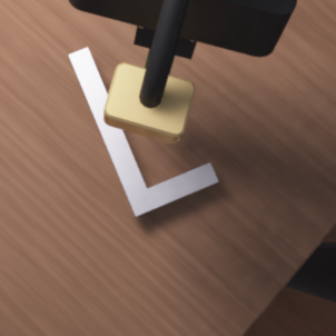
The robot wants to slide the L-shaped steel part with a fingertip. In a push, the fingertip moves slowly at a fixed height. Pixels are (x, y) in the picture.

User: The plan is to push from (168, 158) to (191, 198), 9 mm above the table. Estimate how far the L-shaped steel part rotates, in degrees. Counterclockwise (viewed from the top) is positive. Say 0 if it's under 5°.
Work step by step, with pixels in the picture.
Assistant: In the picture, it goes mostly down.
The center of mass is at (130, 146).
The push's line passes right of the center of mass.
Pushing down, right of the center of mass, turns it clockwise.
Answer: -9
